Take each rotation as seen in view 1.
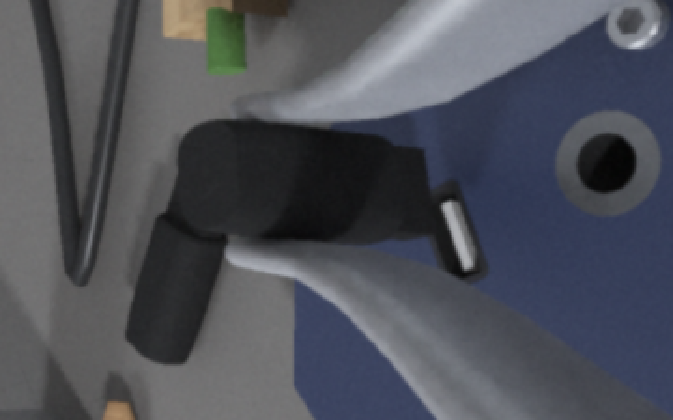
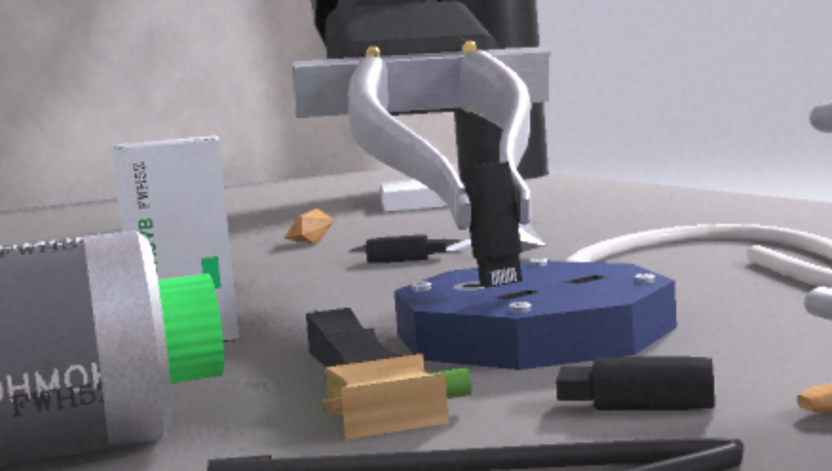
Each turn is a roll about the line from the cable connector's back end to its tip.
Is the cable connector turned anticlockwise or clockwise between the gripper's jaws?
anticlockwise
